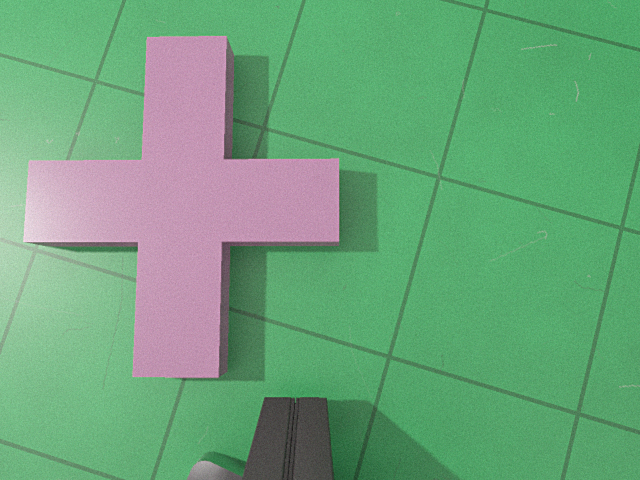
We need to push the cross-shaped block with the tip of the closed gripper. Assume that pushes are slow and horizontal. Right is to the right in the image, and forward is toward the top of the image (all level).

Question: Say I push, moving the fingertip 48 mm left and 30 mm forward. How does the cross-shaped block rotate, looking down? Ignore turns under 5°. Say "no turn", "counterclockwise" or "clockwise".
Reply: clockwise

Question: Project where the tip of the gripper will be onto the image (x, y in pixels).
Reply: [117, 303]

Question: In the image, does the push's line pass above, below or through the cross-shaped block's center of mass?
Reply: Below it
